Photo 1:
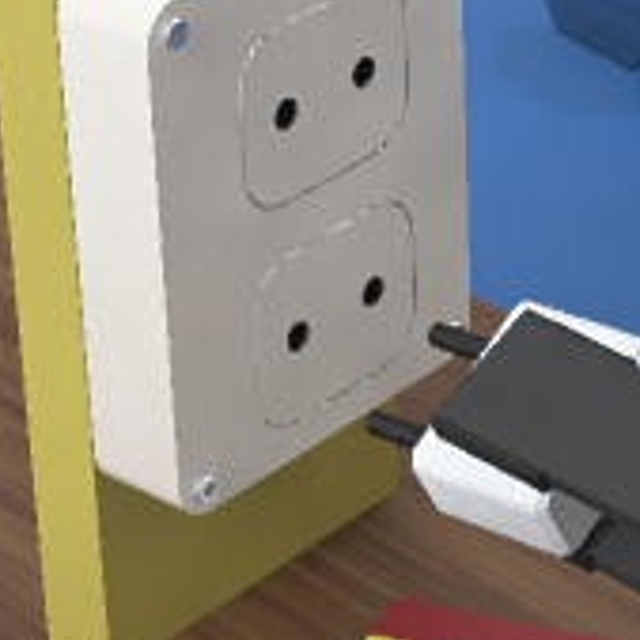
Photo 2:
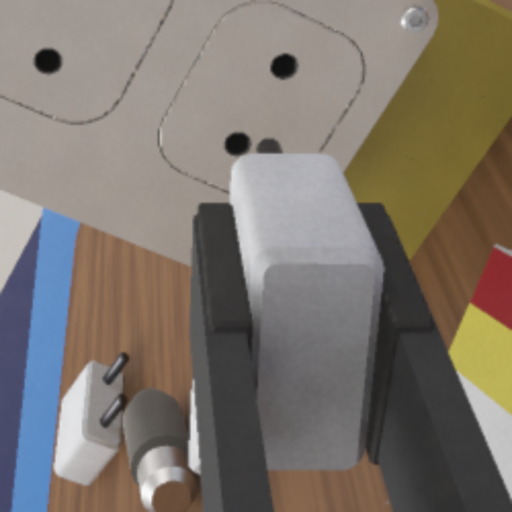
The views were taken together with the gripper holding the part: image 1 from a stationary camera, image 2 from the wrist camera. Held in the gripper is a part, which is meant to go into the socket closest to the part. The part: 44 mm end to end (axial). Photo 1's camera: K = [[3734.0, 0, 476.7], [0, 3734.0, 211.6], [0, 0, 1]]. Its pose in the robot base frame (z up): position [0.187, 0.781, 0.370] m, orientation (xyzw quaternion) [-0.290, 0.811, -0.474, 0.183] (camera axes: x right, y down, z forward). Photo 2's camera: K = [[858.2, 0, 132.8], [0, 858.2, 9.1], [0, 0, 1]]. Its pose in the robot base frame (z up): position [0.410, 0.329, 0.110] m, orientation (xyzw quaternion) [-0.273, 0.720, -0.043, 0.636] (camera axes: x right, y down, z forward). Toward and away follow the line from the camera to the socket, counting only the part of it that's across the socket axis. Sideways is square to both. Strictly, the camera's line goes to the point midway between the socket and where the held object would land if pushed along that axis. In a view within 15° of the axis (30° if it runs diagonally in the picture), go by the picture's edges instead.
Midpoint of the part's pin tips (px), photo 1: (403, 377)
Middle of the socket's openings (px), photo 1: (336, 313)
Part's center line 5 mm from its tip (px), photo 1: (426, 385)
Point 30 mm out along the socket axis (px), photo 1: (470, 370)
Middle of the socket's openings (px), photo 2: (260, 106)
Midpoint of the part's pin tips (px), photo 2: (265, 195)
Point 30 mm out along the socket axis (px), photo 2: (293, 185)
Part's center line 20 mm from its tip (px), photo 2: (283, 261)
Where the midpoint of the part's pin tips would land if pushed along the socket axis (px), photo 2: (245, 137)
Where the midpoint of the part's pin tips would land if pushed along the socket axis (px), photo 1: (306, 335)
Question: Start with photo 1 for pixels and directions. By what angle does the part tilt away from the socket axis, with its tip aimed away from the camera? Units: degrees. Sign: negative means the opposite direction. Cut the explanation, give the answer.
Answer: 2
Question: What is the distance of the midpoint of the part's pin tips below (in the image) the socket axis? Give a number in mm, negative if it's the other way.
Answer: 5.3
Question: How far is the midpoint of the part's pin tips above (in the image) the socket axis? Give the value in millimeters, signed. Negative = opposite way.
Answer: -5.3
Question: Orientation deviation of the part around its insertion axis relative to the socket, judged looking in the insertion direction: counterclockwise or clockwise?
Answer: counterclockwise
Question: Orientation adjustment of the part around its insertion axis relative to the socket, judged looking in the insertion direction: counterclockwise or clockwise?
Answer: clockwise
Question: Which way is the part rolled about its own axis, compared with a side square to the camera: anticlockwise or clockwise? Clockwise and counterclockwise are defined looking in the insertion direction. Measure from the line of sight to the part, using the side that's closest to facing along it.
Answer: Clockwise
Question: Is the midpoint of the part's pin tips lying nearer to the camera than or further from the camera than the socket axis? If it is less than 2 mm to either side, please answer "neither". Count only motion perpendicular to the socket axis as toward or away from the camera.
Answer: Nearer
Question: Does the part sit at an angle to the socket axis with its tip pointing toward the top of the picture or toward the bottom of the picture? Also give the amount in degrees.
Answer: 3° down
